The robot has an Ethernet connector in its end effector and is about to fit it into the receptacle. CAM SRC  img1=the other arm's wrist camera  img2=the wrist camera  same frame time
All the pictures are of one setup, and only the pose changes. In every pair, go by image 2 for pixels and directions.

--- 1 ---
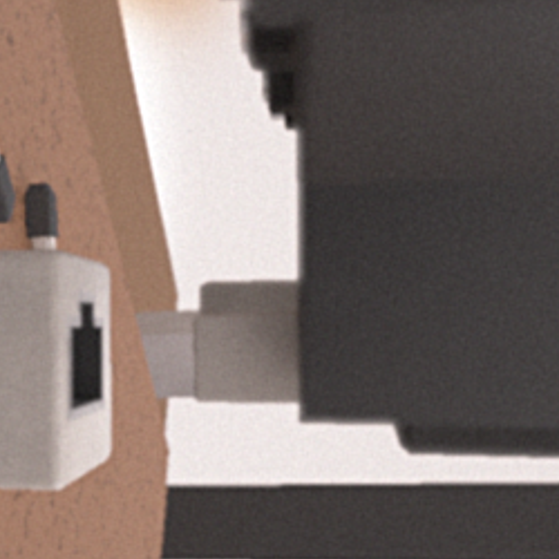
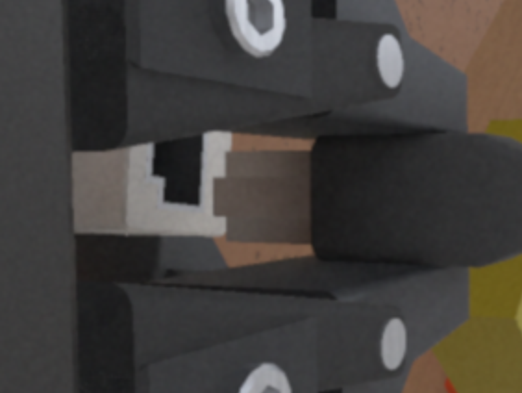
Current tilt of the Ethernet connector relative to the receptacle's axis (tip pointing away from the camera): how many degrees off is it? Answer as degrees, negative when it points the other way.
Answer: 0
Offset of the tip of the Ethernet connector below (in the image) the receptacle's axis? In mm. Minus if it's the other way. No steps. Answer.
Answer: 4.8
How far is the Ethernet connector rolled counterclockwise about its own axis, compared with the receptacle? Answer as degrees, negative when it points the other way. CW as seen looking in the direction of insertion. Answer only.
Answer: 6

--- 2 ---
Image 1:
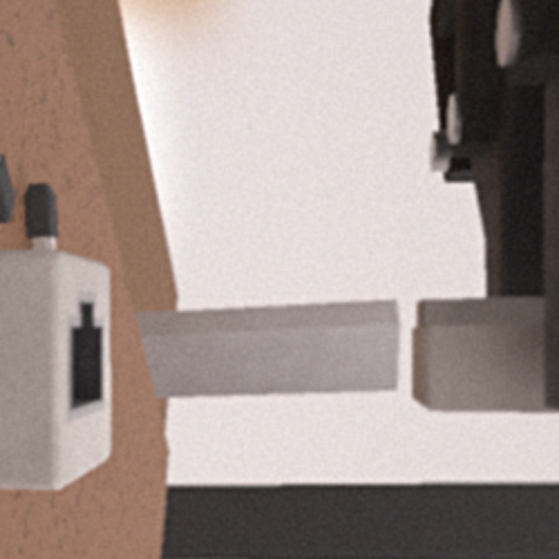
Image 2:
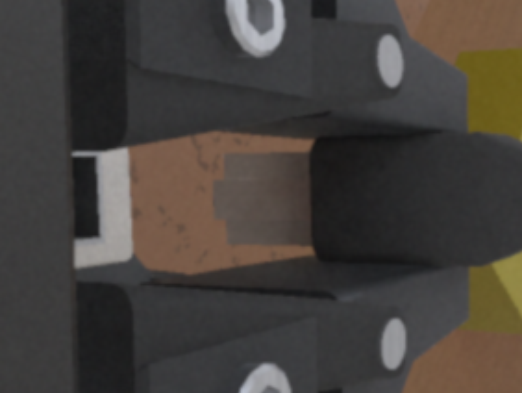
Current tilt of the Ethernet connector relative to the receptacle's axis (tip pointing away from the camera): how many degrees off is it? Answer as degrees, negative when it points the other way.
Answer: 0
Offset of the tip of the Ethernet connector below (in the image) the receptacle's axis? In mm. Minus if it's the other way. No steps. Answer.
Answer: 0.0
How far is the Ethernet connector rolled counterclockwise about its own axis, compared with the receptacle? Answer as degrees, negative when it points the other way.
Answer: 0

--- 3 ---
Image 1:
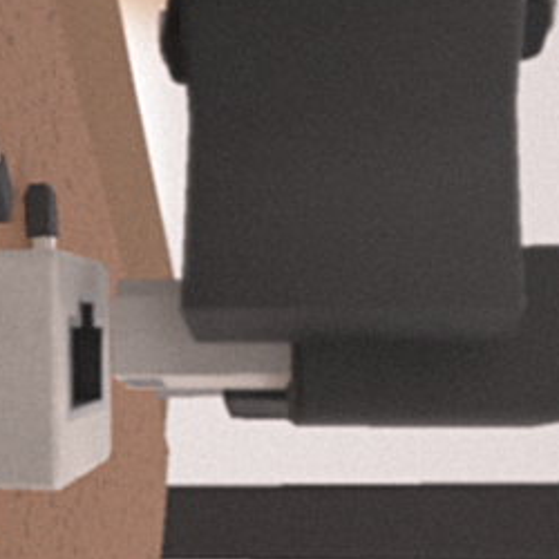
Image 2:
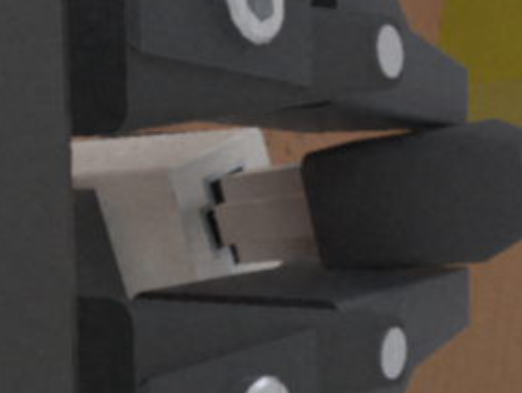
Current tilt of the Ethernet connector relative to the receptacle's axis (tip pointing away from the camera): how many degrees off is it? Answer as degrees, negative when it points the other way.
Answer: 2
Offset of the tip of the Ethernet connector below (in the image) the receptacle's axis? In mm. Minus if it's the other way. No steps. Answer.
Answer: 0.0
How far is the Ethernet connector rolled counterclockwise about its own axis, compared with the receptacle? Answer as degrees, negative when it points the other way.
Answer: -9

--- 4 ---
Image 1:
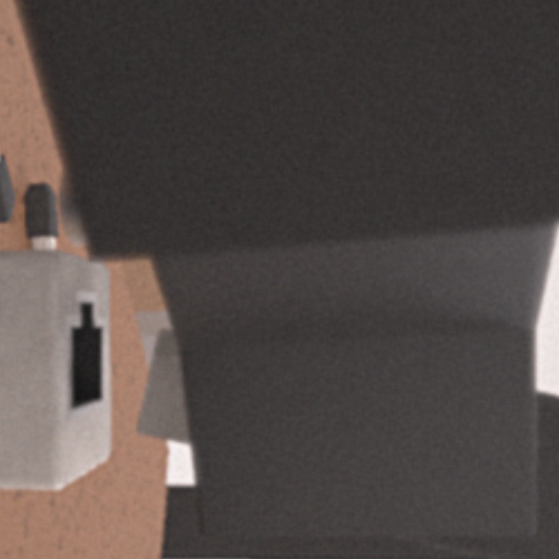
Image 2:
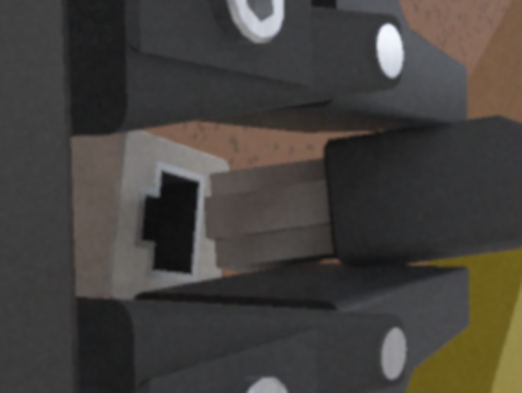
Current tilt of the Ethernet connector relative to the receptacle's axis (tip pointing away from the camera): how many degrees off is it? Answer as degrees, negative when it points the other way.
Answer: -14
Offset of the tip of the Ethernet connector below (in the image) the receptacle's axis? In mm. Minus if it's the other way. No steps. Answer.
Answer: 0.2
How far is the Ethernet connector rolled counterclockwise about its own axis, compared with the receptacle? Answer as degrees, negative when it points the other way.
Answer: 2
